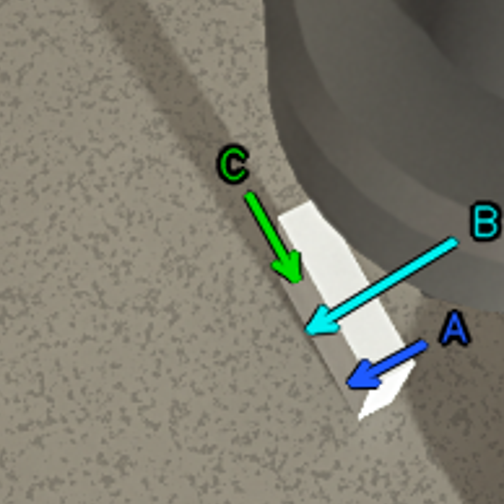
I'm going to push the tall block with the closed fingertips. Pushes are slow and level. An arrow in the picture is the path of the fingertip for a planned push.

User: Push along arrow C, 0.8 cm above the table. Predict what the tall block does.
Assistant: It slides along with almost no turn.
